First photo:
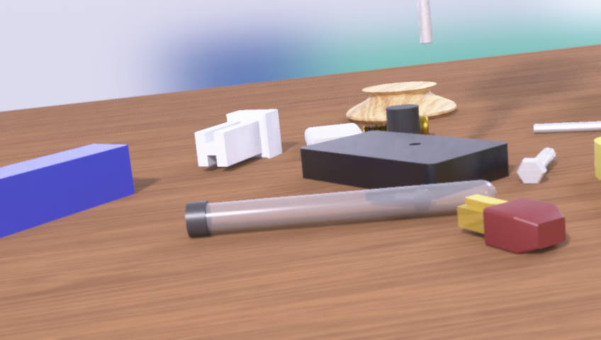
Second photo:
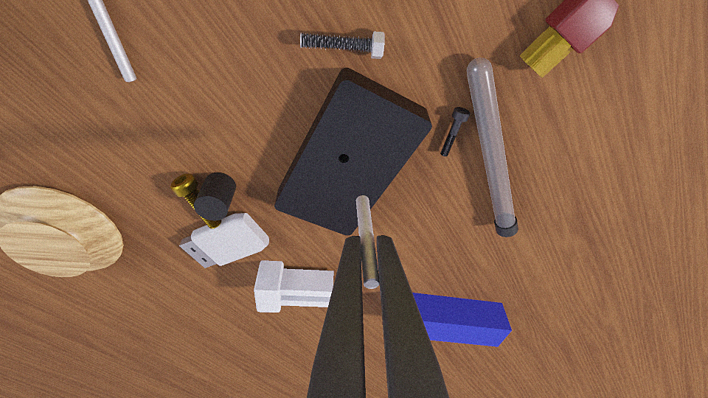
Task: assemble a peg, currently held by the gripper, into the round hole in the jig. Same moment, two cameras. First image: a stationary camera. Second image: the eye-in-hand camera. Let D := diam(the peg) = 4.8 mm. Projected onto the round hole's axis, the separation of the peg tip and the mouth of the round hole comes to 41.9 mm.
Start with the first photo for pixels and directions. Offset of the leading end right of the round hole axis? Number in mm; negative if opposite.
8
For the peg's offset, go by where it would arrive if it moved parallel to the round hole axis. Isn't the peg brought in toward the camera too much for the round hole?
Yes
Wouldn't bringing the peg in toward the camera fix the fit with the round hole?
No
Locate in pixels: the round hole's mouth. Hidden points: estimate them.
(415, 144)
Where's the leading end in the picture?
(426, 43)
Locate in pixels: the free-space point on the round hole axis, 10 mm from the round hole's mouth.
(413, 120)
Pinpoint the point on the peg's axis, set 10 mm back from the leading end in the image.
(424, 17)
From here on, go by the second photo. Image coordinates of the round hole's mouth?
(343, 158)
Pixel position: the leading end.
(362, 199)
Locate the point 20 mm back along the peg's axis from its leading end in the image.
(366, 238)
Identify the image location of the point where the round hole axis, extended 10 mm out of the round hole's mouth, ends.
(343, 171)
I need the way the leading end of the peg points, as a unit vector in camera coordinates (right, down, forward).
[-0.06, -0.64, 0.77]
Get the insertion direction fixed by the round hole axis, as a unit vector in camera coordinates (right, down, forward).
[-0.01, -0.65, 0.76]
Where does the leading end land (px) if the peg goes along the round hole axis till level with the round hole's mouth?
(359, 140)
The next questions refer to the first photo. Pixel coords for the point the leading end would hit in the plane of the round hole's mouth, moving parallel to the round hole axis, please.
(433, 147)
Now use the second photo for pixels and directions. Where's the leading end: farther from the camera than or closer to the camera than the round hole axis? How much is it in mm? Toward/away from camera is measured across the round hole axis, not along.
10 mm closer
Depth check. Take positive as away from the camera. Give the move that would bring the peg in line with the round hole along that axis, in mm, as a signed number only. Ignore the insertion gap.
+10
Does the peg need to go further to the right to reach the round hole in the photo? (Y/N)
N
